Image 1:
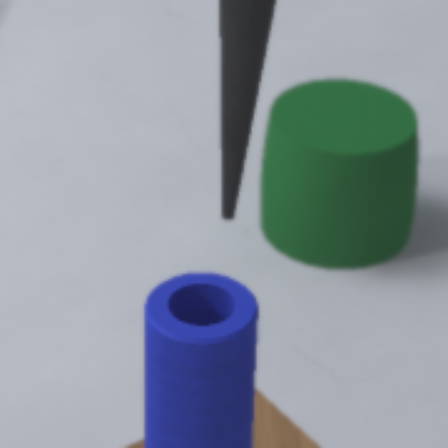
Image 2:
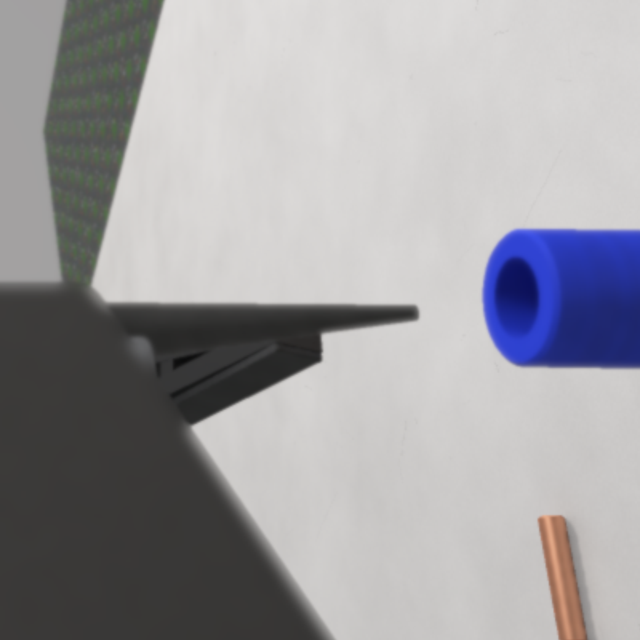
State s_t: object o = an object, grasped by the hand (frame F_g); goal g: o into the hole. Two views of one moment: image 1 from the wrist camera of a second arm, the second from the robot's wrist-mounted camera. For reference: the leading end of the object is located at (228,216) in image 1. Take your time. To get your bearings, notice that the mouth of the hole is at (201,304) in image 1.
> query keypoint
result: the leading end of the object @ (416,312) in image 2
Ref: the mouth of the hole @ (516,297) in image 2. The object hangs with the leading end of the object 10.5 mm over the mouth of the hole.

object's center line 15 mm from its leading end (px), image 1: (238,105)
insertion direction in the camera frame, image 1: [-0.04, 0.86, 0.50]
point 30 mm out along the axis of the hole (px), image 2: (186,292)
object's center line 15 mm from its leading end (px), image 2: (243,323)
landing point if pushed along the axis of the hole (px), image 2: (534,314)
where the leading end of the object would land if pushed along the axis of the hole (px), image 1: (225,293)
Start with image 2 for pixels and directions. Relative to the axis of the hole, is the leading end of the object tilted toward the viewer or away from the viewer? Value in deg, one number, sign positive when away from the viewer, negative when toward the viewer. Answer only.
-4
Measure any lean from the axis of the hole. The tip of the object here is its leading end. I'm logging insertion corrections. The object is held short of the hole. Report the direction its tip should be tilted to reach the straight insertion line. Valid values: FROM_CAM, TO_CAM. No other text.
FROM_CAM
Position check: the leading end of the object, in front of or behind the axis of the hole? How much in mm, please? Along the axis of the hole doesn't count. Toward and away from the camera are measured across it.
3.0 mm in front
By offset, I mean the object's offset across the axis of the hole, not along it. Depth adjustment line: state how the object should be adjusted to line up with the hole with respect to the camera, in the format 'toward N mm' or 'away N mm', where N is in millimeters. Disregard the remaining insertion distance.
away 3.0 mm
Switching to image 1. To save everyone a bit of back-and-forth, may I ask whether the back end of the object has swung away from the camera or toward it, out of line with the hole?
Toward
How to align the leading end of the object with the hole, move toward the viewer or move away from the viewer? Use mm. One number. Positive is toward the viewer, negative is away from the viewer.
2.1
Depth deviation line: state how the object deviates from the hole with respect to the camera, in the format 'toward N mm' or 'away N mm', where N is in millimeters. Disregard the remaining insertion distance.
away 2.1 mm
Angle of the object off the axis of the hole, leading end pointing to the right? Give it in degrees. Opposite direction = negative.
-2
